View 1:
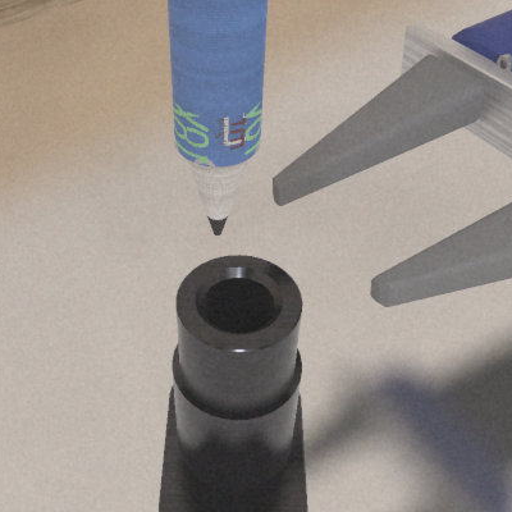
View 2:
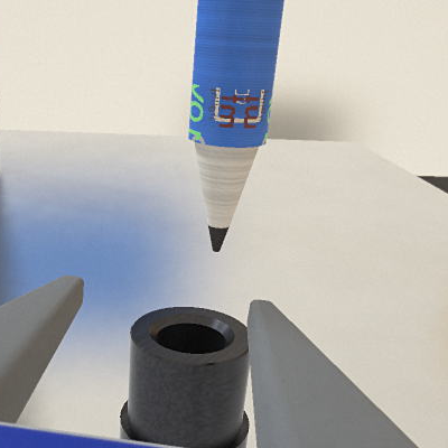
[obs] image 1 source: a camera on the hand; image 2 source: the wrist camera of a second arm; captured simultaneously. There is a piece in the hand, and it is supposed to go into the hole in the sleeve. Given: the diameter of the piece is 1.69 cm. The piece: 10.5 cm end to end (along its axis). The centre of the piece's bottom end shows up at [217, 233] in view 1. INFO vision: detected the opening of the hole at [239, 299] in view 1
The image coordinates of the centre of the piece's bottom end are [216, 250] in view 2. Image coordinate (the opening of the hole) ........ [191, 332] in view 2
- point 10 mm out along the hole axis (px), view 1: [240, 271]
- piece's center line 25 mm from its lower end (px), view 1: [217, 142]
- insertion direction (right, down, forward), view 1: [0.00, 0.72, 0.69]
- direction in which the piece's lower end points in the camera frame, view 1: [0.00, 0.72, 0.69]
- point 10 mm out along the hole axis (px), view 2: [194, 295]
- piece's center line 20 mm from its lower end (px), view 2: [224, 165]
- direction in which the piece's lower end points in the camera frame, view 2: [-0.04, 0.88, 0.47]
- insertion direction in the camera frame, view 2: [-0.04, 0.88, 0.47]
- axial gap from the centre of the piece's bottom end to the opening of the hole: 21 mm
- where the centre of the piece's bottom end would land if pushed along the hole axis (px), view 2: [208, 327]
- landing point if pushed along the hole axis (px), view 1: [217, 293]

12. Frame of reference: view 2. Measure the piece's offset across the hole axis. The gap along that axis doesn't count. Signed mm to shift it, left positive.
4 mm

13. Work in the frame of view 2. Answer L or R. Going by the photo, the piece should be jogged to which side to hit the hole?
L

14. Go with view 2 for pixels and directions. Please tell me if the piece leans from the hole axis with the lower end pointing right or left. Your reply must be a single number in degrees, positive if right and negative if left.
0

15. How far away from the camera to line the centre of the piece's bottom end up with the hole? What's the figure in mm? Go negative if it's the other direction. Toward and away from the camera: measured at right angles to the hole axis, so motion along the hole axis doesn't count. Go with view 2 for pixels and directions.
-4

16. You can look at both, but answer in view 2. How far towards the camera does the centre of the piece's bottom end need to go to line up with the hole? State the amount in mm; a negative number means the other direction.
4

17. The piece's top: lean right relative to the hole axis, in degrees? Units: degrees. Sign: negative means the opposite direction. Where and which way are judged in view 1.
0
